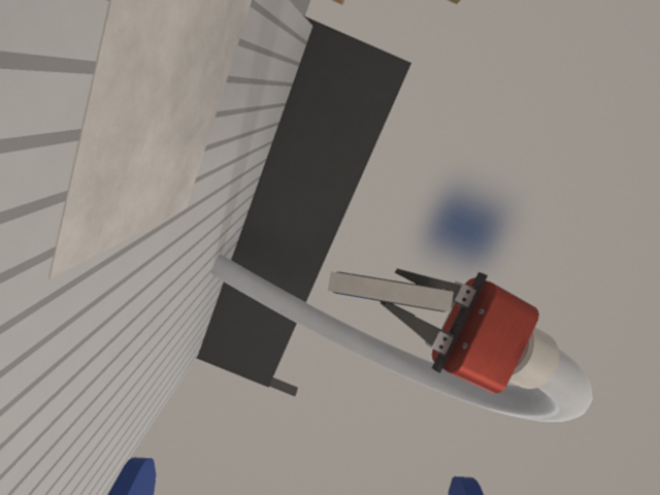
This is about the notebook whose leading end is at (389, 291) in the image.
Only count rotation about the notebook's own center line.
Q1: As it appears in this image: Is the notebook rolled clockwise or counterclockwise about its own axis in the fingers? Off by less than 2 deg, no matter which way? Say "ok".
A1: Counterclockwise
